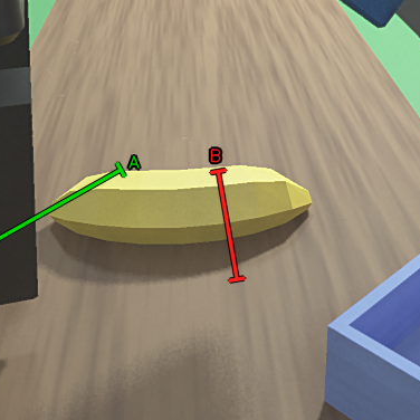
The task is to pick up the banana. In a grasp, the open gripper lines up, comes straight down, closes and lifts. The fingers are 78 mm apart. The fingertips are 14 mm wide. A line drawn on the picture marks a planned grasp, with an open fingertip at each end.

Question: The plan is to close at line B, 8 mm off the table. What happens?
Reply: It's held firmly, and lifts cleanly.
